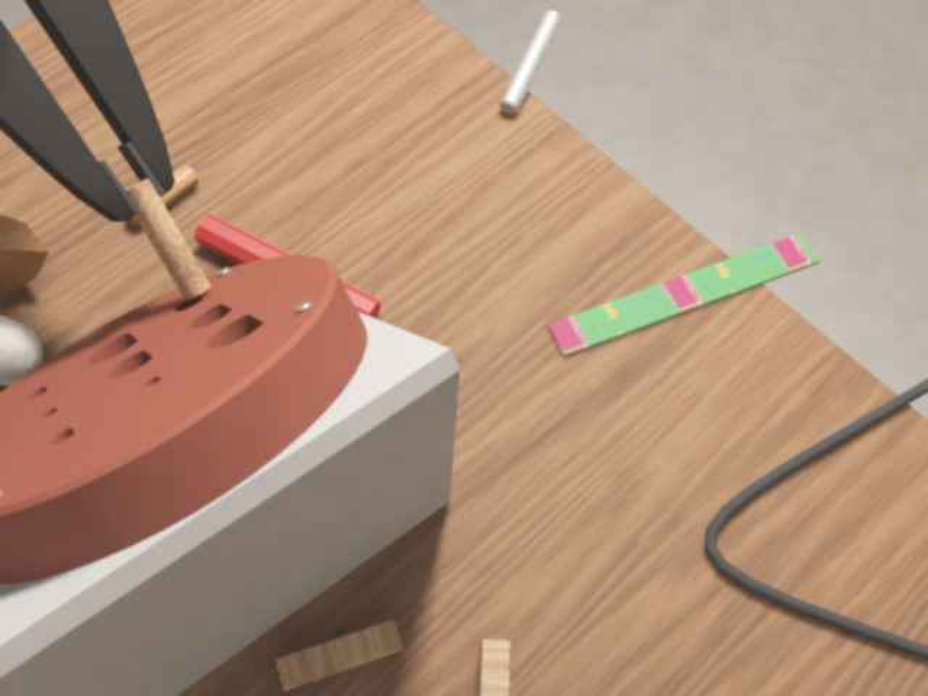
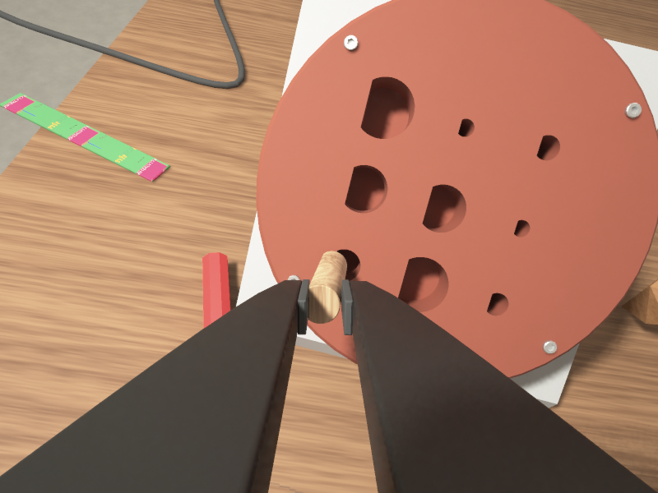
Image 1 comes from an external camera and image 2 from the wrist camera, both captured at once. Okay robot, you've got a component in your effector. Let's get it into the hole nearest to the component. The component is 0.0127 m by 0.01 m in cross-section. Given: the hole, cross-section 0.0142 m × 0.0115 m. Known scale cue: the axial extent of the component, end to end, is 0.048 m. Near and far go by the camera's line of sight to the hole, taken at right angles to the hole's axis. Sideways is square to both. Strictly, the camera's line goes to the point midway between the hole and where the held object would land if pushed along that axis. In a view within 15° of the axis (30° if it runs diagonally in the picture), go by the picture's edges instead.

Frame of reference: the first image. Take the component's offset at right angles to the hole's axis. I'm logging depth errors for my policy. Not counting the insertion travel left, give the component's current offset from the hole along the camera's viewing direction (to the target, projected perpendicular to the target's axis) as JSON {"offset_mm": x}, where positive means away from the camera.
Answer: {"offset_mm": 1.6}

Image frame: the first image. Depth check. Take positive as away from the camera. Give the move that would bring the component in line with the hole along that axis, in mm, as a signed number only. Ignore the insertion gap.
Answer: -1.6

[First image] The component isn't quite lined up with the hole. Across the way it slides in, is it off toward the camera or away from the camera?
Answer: away

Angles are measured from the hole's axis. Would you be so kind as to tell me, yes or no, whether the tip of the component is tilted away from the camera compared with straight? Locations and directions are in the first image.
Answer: No

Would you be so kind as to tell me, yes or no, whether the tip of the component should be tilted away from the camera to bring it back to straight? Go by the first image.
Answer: Yes

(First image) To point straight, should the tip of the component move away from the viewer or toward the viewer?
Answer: away

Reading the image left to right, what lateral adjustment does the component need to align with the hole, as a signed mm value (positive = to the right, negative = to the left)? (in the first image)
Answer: -4.7 mm
